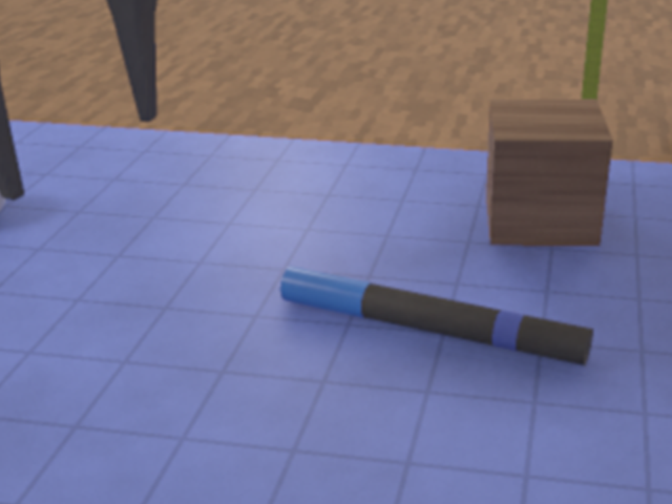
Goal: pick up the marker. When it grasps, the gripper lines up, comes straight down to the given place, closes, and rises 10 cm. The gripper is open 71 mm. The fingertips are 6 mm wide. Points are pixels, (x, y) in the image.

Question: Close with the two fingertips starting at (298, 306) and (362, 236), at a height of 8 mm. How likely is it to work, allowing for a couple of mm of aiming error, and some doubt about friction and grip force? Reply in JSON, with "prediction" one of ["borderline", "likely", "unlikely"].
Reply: {"prediction": "borderline"}
